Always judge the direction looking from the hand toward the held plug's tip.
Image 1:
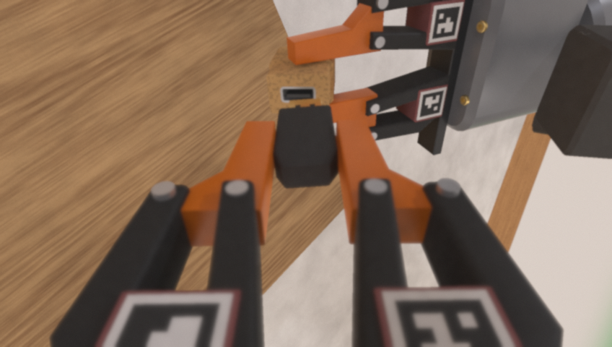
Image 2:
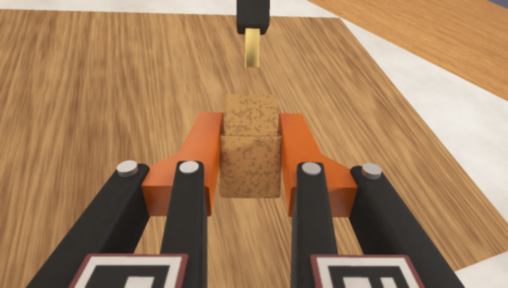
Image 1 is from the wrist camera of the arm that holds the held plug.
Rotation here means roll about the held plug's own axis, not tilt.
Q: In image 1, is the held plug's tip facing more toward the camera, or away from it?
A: away

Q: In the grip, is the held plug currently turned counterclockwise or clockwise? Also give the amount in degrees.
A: counterclockwise, 4 deg
